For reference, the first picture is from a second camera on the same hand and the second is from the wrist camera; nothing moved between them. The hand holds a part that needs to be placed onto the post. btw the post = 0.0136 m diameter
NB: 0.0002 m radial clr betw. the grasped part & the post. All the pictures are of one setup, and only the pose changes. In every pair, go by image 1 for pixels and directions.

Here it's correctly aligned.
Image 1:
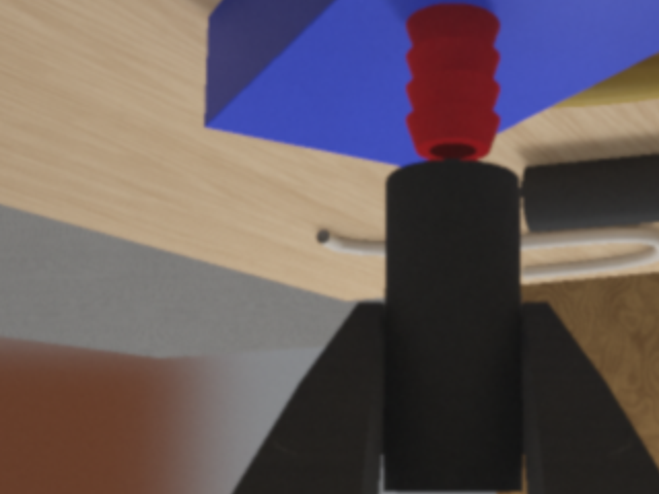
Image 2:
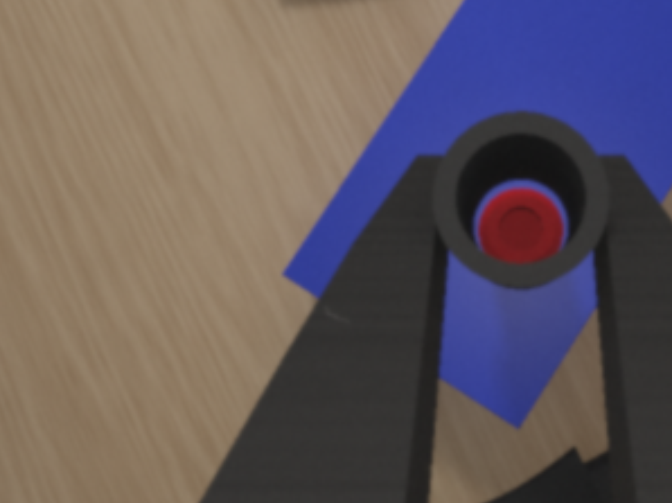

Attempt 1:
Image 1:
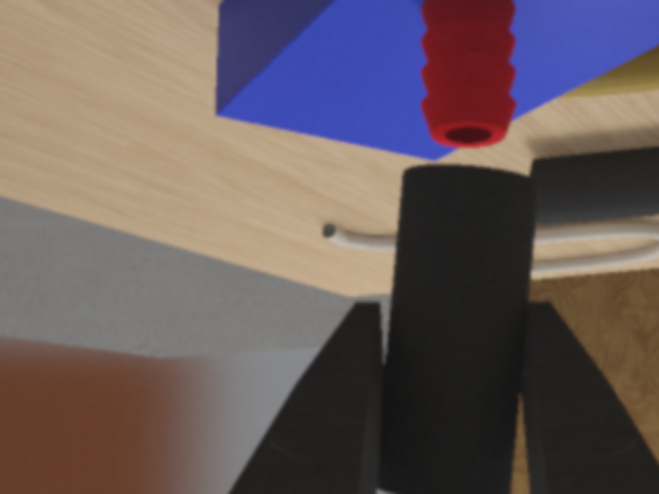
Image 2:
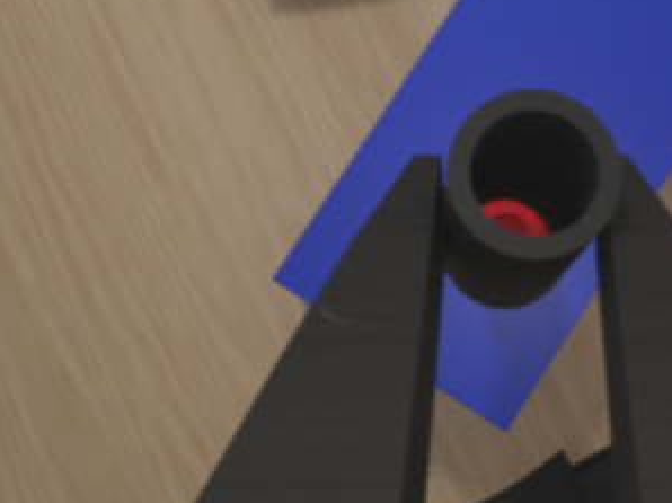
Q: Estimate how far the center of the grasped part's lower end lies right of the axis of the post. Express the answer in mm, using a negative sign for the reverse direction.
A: 0.3

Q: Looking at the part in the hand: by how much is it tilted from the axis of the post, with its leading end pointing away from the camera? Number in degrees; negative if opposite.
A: -8
